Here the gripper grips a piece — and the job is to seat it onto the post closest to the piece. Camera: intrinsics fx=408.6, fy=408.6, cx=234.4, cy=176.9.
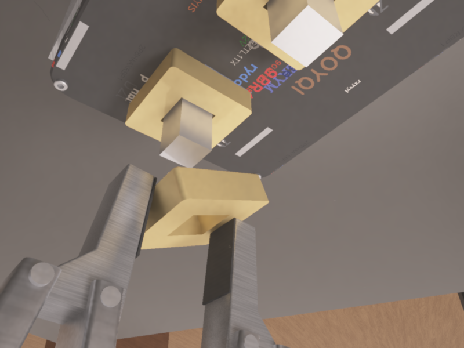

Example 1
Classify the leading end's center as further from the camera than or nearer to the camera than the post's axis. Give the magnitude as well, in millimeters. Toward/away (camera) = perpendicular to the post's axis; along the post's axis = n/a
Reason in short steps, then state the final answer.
Leading end at [189, 197], post at [185, 152]
Gap along the axis ≈ 16.7 mm
Pushed straight on, it lands at [192, 157]
Its miss has a component of 3.9 px further from the camera
Scale that way ≈ 1.84 px/mm
Offset = 3.9 / 1.84 = 2.1 mm
Answer: Further, 2.1 mm
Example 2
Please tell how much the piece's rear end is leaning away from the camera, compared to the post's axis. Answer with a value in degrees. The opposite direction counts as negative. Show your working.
Leading end at [189, 197]
10 mm back along its center line: [198, 225]
If it were straight, that would be at [188, 224]
The difference has a component of 2.5 px further from the camera
At about 1.61 px/mm, that's 2.5 / 1.61 = 1.6 mm
Its rear end leans asin(1.6 / 10) = 9° that way, so its leading end points nearer to the camera
Answer: 9
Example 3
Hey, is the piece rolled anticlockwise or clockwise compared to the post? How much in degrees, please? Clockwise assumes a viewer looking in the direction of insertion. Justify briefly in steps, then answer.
Across its leading end, its midline runs from [143, 195] to [228, 198]
Matched to the post, that would run from [143, 196] to [228, 198]
So it's rolled about 1° clockwise
Answer: Clockwise, 1°
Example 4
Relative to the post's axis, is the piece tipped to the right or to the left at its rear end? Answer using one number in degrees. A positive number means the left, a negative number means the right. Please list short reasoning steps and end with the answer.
Leading end at [189, 197]
10 mm back along its center line: [198, 225]
If it were straight, that would be at [188, 224]
The difference has a component of 10.3 px to the right
At about 3.23 px/mm, that's 10.3 / 3.23 = 3.2 mm
Its rear end leans asin(3.2 / 10) = 19° that way, so its leading end points to the left
Answer: -19
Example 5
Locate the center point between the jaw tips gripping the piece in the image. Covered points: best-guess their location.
[185, 207]
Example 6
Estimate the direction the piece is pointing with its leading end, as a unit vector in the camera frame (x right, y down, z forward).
[-0.31, -0.86, 0.40]
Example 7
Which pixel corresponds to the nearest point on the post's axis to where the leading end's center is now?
[182, 193]
